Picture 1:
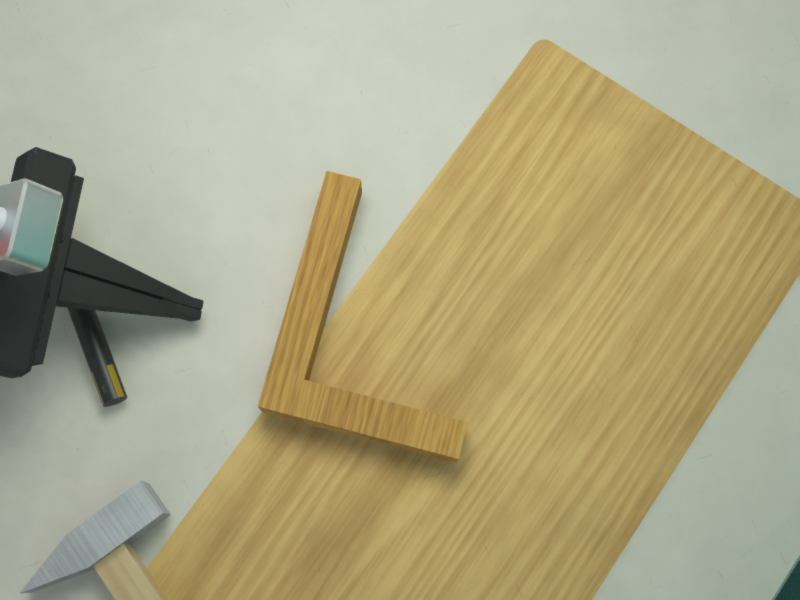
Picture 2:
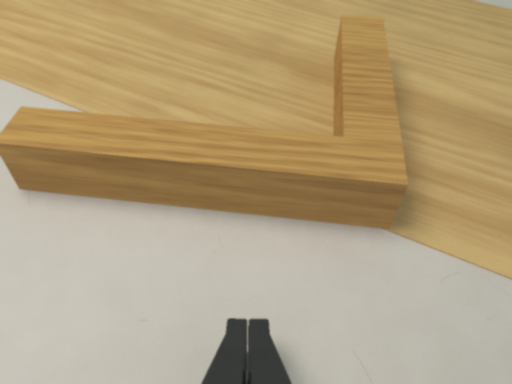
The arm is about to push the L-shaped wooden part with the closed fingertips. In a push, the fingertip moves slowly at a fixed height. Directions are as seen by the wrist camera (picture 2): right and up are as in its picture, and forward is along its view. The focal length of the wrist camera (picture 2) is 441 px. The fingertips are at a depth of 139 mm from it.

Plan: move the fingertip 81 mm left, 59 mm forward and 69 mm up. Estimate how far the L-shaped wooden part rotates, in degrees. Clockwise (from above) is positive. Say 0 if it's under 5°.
13
